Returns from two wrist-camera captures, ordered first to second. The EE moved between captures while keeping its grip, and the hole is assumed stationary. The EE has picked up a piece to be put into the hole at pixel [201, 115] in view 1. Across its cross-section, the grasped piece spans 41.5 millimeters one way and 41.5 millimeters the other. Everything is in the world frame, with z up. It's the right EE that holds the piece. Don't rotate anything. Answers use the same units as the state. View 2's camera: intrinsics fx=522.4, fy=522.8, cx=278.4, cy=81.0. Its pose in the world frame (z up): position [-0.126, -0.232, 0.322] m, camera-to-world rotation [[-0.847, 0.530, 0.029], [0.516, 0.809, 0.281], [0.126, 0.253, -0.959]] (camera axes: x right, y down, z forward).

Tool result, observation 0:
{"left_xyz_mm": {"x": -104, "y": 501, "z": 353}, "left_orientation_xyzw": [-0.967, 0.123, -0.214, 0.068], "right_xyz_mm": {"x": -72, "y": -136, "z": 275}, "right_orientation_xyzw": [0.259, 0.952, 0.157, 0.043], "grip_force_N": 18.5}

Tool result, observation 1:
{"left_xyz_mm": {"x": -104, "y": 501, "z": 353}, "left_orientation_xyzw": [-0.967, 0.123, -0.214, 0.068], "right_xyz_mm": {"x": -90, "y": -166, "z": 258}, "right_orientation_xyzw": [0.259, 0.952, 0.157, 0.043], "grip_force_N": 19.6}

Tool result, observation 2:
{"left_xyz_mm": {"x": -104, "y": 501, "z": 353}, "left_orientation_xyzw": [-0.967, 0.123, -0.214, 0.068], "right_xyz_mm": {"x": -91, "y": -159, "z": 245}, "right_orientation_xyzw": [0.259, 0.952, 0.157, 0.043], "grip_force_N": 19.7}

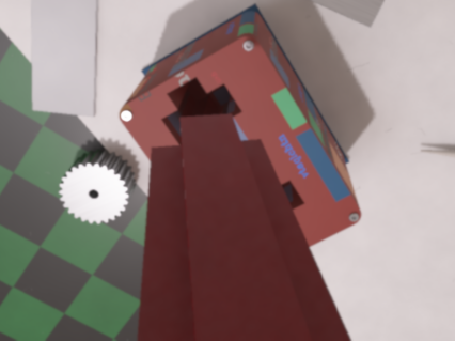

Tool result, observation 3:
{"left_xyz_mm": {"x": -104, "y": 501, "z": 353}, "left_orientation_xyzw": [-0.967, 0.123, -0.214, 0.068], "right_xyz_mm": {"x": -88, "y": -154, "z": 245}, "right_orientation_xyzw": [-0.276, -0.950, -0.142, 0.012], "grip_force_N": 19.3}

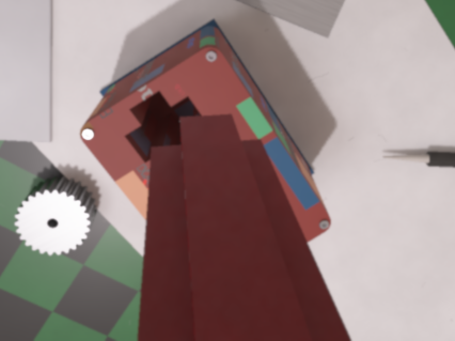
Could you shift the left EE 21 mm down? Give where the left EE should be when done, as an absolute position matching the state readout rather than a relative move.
{"x": -104, "y": 501, "z": 332}
